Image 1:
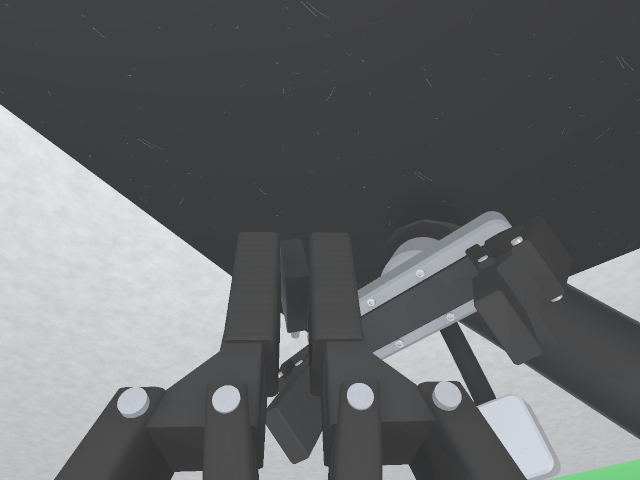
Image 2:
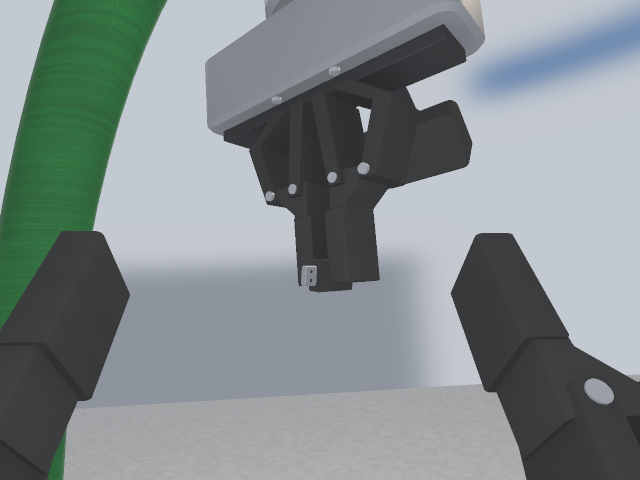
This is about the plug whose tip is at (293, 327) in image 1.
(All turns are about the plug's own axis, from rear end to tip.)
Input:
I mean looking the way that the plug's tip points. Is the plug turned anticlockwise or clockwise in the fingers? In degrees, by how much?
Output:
Anticlockwise, 10°

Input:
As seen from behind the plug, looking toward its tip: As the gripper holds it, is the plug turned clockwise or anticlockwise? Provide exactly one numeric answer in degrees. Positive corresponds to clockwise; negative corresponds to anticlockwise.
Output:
-10

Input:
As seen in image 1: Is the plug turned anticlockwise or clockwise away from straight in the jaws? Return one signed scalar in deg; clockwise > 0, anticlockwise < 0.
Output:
-10

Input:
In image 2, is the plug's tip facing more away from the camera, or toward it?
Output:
Toward
